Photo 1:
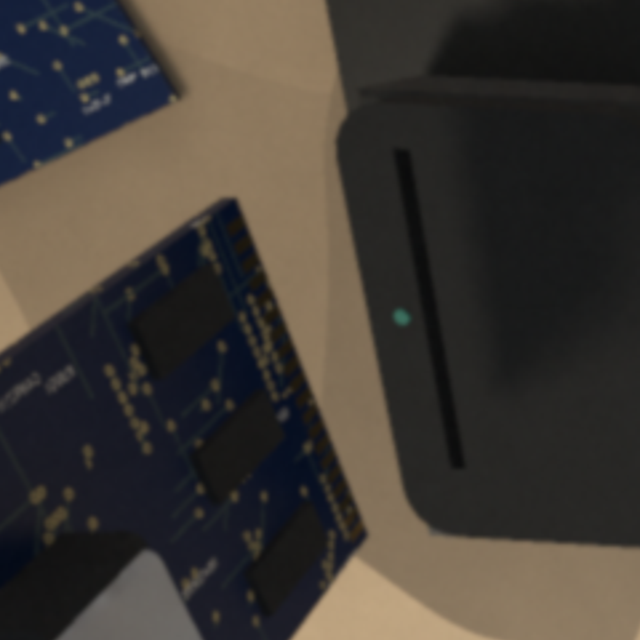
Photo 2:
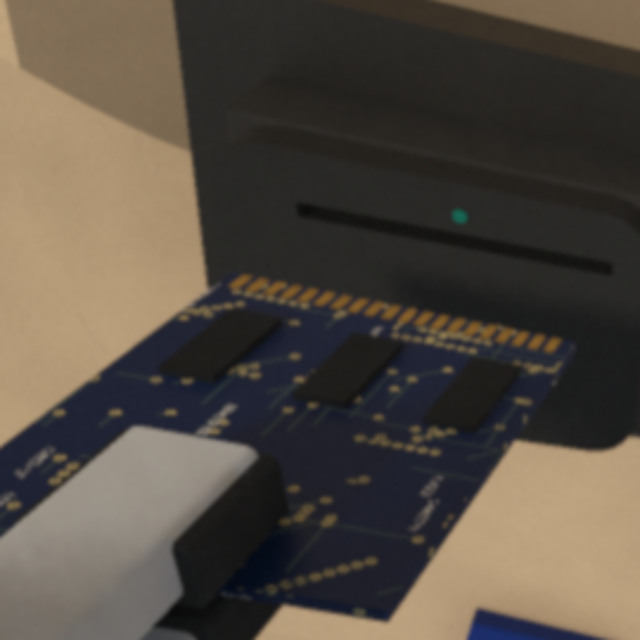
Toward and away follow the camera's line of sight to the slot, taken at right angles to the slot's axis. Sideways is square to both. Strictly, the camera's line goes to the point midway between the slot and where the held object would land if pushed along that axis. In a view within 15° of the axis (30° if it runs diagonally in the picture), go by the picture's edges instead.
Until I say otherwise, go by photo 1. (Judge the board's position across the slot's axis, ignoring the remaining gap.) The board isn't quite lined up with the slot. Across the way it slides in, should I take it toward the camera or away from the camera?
toward
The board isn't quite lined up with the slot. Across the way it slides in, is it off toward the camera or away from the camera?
away
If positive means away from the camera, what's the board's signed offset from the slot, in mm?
+2 mm
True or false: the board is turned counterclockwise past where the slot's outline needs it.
True
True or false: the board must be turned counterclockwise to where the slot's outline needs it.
False
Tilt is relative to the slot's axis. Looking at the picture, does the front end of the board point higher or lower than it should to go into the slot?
higher
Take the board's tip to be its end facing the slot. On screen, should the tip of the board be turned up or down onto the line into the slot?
down
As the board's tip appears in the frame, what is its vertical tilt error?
Tip tilted up
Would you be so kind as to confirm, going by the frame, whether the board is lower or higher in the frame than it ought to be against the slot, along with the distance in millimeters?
Higher, 1 mm
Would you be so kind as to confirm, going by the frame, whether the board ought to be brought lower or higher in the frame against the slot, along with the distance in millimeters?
Lower, 1 mm
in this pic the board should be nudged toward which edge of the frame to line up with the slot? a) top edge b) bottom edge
b
